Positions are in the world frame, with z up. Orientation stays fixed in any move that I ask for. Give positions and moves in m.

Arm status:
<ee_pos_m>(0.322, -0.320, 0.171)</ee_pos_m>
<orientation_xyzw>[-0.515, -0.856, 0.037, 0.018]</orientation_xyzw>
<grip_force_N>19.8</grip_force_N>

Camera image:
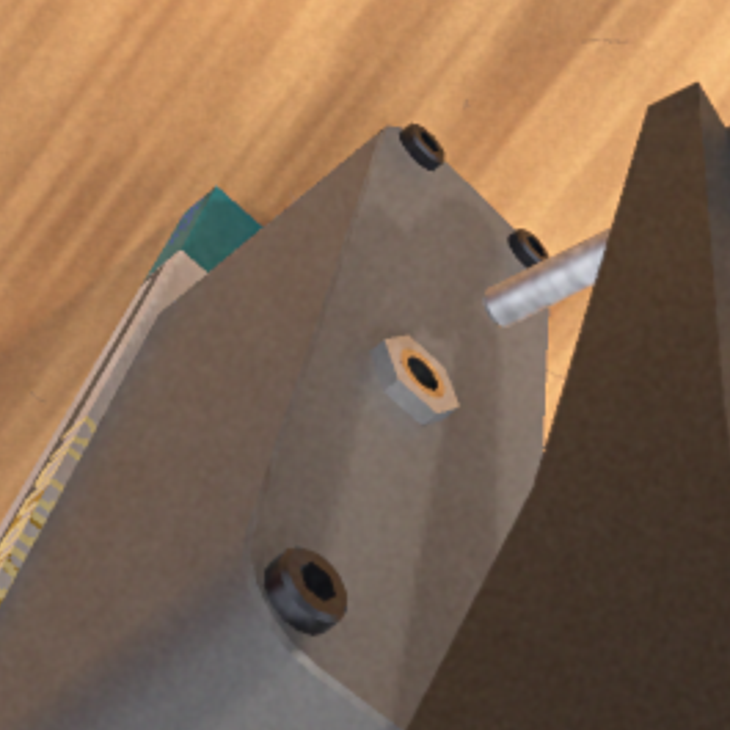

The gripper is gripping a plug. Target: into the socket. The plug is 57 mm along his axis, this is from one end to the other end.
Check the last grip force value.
19.8 N
